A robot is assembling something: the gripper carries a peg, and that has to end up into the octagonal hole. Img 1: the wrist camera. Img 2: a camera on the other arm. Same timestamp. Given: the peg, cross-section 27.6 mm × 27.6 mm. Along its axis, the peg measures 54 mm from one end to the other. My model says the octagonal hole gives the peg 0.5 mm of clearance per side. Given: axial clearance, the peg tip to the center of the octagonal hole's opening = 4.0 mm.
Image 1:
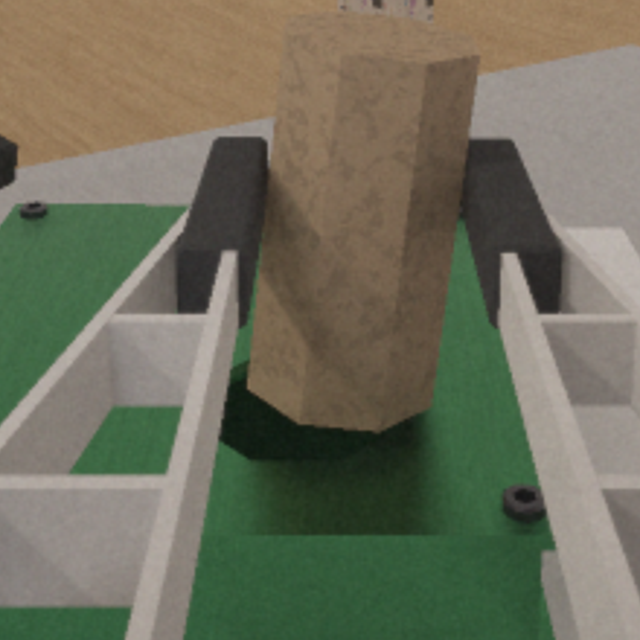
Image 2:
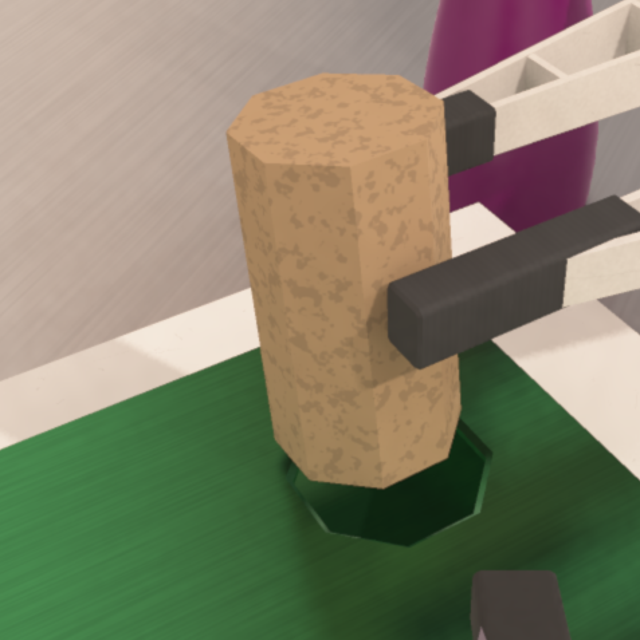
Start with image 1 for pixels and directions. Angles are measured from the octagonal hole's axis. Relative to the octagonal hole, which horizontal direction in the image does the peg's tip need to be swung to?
Right

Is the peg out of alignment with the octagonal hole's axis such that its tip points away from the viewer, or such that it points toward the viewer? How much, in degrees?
1° toward

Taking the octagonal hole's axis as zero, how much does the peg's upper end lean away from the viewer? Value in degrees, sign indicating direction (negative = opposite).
1

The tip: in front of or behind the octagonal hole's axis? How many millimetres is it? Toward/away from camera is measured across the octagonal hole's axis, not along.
0.1 mm behind

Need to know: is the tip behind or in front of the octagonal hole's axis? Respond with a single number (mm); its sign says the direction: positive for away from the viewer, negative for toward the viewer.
0.1

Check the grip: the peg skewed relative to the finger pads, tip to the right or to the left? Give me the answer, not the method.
Left
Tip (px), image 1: [339, 377]
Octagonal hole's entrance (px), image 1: [300, 401]
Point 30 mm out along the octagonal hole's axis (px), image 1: [299, 219]
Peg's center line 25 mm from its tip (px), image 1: [358, 225]
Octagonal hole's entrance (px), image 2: [390, 465]
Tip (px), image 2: [368, 424]
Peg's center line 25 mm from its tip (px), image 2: [354, 294]
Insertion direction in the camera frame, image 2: [0.02, 0.80, 0.59]
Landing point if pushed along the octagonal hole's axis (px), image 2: [368, 442]
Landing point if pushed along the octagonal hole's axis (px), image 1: [339, 401]
